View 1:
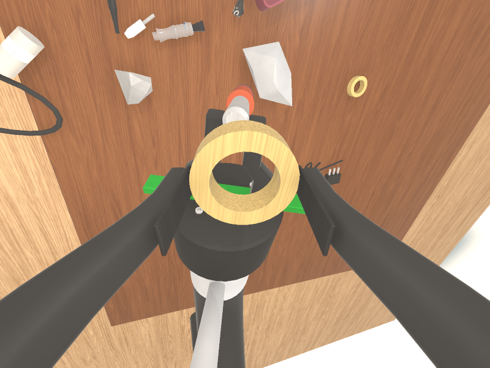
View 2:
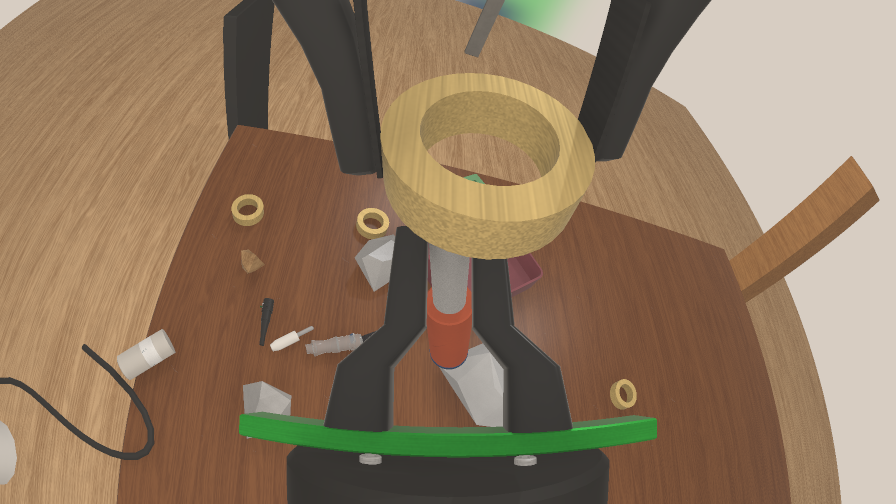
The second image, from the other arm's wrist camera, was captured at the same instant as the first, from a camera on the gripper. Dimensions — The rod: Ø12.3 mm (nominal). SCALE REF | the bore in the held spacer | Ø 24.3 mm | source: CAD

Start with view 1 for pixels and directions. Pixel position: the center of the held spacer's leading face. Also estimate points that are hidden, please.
[243, 168]
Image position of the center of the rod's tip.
[235, 121]
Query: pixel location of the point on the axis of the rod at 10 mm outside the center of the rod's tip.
[234, 126]
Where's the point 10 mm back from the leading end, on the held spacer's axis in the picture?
[244, 182]
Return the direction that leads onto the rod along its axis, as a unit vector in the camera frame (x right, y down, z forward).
[0.02, -0.48, 0.88]
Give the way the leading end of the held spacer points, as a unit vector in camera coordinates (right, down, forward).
[-0.05, -0.55, 0.83]
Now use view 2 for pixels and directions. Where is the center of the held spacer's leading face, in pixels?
[481, 175]
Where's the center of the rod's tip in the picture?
[450, 206]
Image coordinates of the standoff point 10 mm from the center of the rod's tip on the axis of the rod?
[450, 179]
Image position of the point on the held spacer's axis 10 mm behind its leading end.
[490, 136]
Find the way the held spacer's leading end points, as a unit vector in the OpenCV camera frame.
[-0.08, 0.50, 0.86]
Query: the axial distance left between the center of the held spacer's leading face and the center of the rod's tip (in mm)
23.1
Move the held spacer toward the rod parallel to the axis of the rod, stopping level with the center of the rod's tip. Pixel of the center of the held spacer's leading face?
[475, 245]
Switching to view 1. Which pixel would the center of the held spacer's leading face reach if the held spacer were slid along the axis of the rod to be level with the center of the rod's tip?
[244, 149]
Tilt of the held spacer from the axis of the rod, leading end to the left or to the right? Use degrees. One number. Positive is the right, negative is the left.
-5
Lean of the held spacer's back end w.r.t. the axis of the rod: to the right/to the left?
right
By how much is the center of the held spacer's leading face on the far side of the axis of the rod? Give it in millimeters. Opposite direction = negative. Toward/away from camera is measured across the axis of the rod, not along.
12.2
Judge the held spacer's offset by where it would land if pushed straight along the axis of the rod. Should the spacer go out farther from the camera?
No
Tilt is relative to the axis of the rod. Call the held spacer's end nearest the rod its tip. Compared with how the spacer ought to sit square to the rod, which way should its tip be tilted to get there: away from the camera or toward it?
Away from the camera
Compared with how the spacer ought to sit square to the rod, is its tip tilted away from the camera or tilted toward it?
Toward it
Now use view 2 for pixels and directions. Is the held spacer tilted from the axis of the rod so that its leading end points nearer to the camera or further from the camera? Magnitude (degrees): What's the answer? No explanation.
4° further
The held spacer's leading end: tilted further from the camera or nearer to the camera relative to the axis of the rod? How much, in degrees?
4° further
